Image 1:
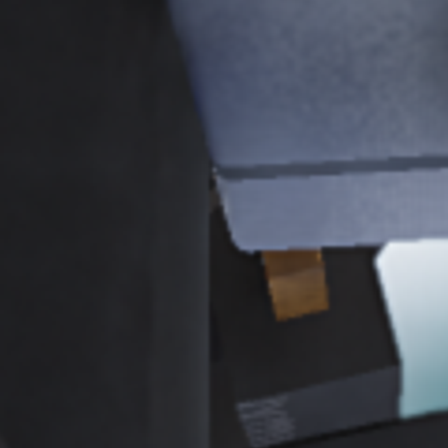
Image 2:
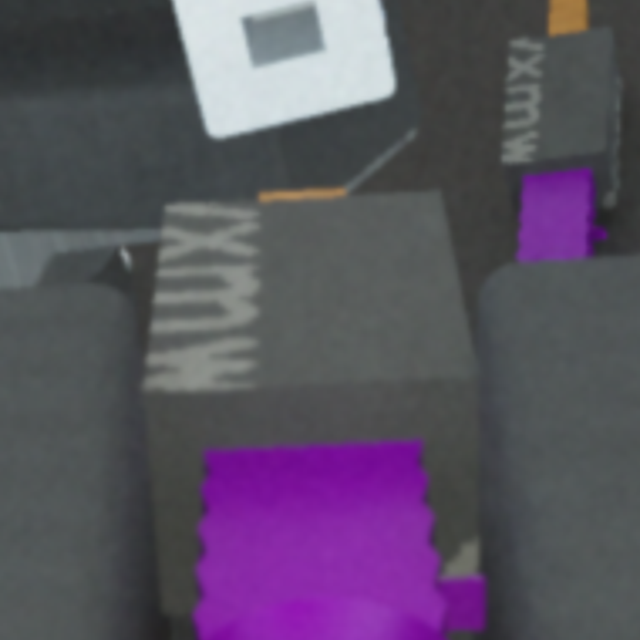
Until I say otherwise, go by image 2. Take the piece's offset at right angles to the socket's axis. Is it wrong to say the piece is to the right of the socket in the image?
No

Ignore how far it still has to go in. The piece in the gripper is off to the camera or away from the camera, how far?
Away from the camera, 3.1 mm.

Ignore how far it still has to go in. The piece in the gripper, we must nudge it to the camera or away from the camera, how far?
To the camera, 3.1 mm.

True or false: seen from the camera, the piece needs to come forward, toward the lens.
True

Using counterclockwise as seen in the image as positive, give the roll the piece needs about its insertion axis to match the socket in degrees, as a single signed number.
11

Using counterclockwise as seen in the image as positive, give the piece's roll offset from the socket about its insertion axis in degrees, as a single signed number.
-11
